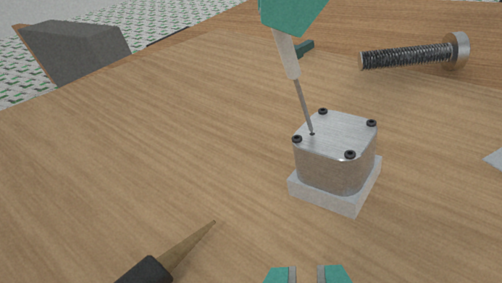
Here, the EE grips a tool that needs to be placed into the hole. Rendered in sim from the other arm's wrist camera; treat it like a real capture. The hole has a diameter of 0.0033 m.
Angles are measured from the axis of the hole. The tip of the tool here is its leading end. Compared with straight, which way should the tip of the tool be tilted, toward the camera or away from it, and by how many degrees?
Toward the camera, 9°
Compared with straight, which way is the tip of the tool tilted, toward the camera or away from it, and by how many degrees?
Away from the camera, 9°
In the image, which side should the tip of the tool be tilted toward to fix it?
Left
